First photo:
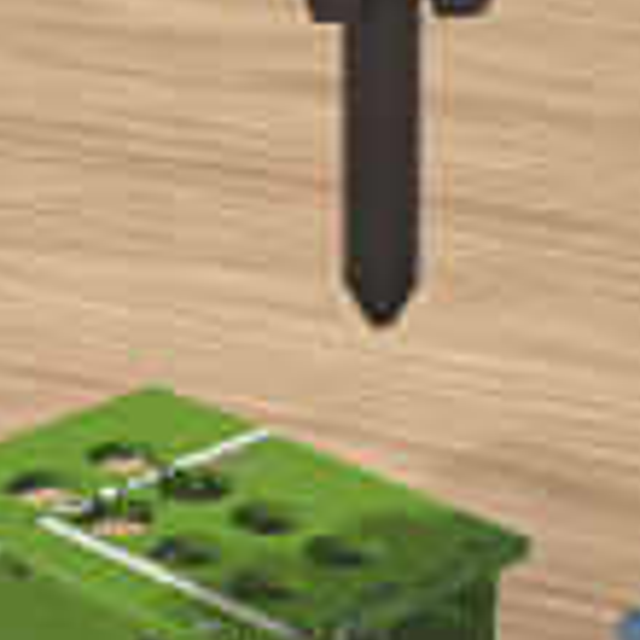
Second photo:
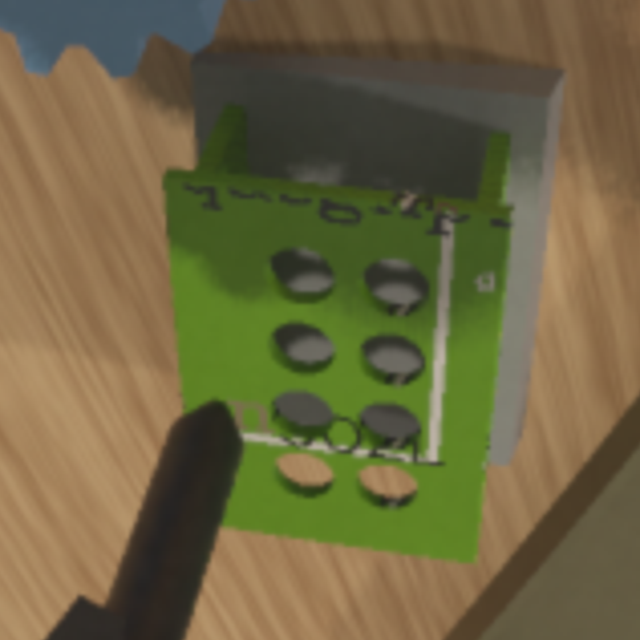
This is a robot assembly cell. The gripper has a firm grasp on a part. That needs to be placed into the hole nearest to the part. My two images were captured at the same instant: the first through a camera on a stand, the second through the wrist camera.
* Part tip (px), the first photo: (381, 323)
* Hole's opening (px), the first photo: (344, 549)
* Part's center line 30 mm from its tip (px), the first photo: (381, 74)
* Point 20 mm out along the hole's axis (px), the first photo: (346, 394)
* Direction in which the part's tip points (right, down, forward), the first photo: [-0.07, 0.92, 0.38]
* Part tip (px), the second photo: (217, 409)
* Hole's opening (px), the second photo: (299, 276)
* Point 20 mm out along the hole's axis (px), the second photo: (266, 376)
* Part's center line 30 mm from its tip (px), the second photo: (150, 606)
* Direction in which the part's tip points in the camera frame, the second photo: [0.20, -0.64, 0.75]
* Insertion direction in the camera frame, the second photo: [0.21, -0.63, 0.75]
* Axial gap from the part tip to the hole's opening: 28.3 mm
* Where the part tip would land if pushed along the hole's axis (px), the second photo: (270, 263)
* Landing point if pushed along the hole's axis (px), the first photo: (377, 543)
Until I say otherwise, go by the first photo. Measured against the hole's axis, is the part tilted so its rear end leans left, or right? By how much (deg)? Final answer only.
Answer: Left, 0.7 deg
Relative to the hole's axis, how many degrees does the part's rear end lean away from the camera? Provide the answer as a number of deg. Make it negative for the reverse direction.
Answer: -0.3
